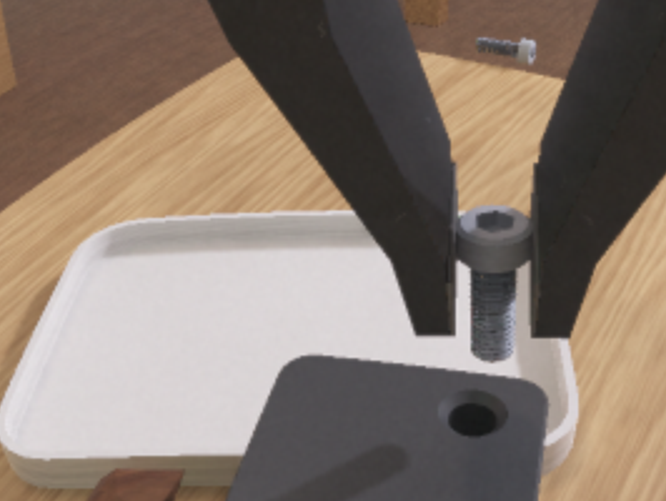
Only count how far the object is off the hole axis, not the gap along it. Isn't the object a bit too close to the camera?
No
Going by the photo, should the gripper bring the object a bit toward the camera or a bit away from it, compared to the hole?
A bit toward the camera, 1.6 mm.
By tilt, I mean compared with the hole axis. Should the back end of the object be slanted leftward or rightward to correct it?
It should be slanted rightward.
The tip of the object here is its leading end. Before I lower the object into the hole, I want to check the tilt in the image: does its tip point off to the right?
Yes
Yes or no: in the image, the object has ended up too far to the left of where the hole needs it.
No
